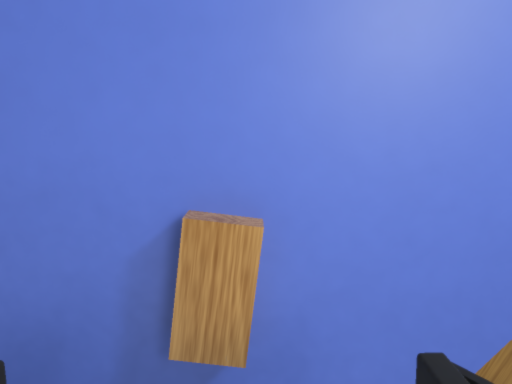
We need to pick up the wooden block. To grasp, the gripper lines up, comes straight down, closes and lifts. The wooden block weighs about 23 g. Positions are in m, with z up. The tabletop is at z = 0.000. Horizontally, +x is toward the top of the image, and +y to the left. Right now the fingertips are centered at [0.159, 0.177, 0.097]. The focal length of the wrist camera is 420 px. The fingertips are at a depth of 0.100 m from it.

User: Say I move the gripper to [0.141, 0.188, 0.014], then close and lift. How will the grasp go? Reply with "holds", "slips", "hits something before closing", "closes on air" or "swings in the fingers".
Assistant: holds

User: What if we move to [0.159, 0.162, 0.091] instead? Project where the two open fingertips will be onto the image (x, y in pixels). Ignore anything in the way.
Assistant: [79, 367] and [464, 361]

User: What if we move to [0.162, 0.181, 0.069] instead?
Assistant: [46, 317] and [368, 312]

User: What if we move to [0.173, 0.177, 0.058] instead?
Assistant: [72, 271] and [372, 266]

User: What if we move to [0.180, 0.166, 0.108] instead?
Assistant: [20, 321] and [498, 313]

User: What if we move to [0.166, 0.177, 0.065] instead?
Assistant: [64, 300] and [377, 295]
